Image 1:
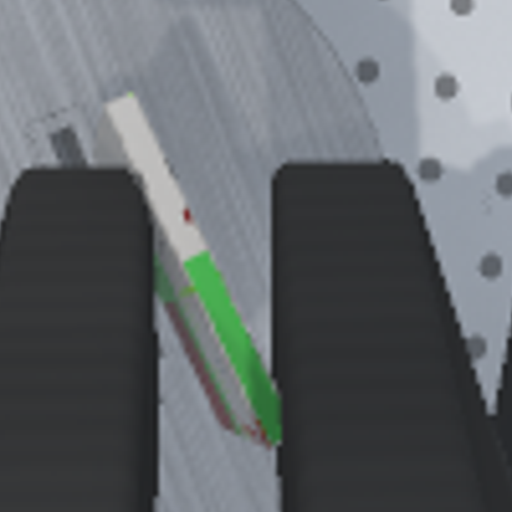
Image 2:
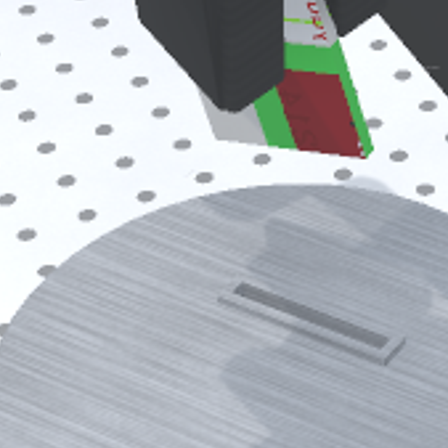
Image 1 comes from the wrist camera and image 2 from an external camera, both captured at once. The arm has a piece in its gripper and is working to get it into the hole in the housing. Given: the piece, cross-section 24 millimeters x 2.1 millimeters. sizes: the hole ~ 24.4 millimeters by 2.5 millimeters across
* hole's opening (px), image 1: (107, 246)
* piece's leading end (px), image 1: (167, 285)
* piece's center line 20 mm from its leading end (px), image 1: (186, 276)
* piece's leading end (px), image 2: (294, 145)
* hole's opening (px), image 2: (310, 315)
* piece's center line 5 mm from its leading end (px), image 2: (283, 114)
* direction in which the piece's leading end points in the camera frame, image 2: [0.23, 0.82, 0.52]
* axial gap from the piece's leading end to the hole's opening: 29 mm
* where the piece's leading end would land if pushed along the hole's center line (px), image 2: (309, 315)
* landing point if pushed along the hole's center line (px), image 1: (106, 247)

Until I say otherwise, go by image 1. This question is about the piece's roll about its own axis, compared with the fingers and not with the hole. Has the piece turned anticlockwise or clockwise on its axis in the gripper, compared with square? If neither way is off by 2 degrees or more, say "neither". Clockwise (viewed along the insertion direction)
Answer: anticlockwise

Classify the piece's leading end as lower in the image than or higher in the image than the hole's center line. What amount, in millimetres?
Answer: 0 mm

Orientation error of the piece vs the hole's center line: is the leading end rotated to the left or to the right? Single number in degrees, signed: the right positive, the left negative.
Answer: 7.7

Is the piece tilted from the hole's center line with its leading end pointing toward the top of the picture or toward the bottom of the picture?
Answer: down

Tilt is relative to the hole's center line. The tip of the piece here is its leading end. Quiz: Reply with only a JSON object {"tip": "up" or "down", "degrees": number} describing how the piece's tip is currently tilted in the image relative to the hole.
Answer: {"tip": "down", "degrees": 9.1}

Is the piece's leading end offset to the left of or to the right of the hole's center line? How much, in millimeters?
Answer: 0 mm

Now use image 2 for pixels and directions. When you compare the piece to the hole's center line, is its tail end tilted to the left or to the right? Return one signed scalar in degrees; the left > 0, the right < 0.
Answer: 11.3

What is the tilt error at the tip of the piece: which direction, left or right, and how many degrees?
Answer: Right, 11.3°
